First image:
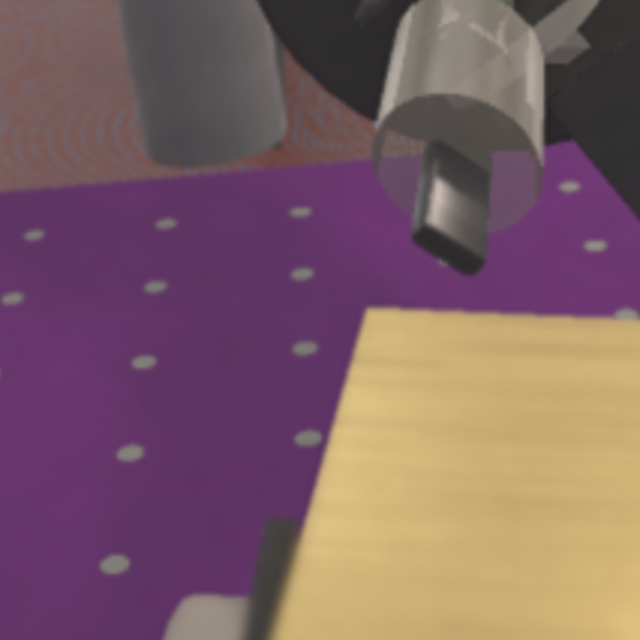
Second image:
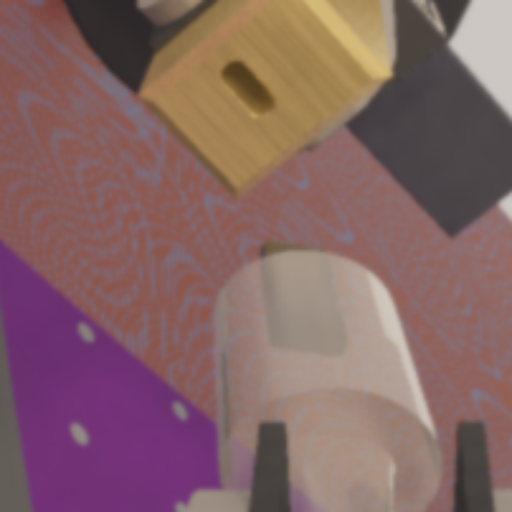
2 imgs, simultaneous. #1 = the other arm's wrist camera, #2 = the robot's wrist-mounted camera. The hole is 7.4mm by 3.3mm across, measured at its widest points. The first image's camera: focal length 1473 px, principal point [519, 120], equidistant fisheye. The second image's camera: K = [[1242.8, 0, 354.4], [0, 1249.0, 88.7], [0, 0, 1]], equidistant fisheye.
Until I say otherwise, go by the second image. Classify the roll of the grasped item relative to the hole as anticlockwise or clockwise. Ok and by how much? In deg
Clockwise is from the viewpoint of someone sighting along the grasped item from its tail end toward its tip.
36 deg anticlockwise
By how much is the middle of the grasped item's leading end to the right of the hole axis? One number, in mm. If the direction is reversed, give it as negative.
7
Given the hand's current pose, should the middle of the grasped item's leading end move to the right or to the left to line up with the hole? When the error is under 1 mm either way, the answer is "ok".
Left
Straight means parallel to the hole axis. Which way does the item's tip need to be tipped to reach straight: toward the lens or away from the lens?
Toward the lens, by 3°.
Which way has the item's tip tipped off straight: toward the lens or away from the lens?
Away from the lens, by 3°.
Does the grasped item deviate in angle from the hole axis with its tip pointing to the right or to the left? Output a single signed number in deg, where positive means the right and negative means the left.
-5
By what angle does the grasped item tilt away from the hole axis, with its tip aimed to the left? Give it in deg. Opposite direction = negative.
5
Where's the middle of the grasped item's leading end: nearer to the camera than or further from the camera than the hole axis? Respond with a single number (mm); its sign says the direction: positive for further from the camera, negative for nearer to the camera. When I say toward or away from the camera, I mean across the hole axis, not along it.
5
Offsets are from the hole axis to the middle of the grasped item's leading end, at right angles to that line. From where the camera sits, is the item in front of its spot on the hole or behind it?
behind
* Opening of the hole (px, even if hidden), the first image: [538, 488]
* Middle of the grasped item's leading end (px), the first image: [448, 251]
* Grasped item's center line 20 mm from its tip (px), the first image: [461, 130]
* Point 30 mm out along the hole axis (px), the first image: [555, 260]
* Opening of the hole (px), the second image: [247, 88]
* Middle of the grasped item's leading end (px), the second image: [293, 255]
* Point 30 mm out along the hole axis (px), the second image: [229, 196]
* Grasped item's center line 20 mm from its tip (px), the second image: [312, 361]
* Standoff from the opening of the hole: 30 mm
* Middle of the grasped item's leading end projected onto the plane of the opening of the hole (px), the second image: [299, 138]
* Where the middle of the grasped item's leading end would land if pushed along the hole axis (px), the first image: [401, 475]
